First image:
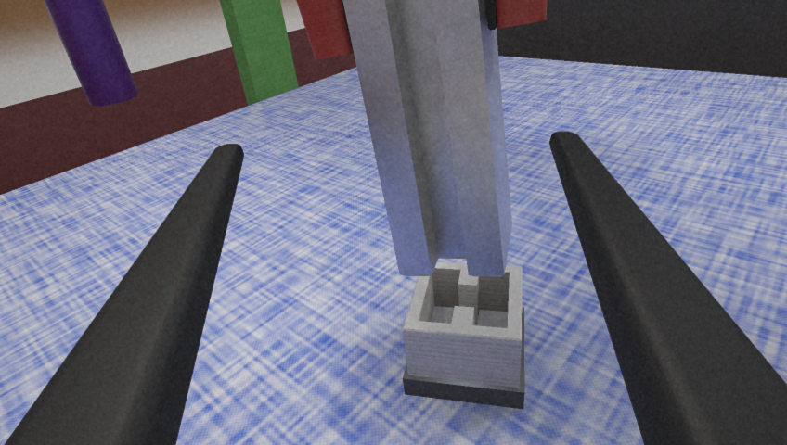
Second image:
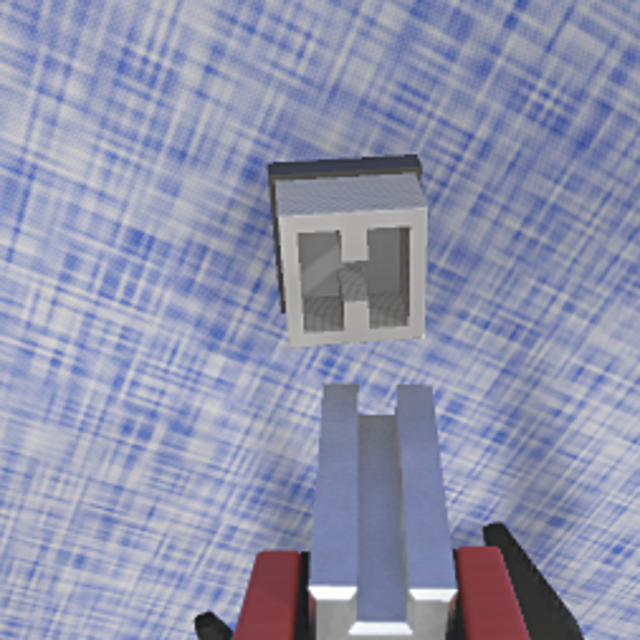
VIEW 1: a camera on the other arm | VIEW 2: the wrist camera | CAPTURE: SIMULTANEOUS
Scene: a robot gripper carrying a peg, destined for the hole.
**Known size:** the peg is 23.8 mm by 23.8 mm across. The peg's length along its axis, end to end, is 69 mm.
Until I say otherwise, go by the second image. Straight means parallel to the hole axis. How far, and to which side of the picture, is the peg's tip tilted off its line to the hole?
5° to the right
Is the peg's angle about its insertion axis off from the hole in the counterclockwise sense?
No.
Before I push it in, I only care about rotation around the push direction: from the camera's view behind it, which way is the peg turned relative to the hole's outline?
Clockwise
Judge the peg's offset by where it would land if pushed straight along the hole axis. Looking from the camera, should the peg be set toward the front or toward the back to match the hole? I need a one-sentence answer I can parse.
It should be set toward the front.
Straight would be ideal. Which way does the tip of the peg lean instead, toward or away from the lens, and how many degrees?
Away from the lens, 6°
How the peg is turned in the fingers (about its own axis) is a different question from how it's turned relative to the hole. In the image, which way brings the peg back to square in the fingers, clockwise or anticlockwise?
anticlockwise
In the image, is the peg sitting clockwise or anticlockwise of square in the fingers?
clockwise
